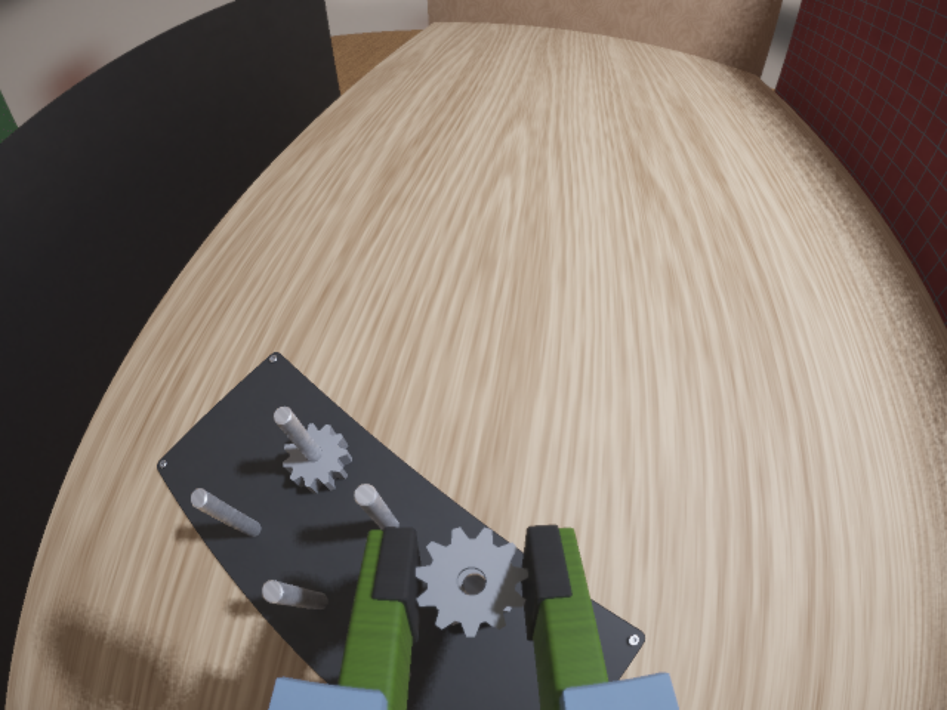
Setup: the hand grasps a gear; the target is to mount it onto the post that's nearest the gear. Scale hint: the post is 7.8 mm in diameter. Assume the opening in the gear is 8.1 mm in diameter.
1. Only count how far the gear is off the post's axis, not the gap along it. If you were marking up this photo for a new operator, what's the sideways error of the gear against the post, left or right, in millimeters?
Left, 1.0 mm
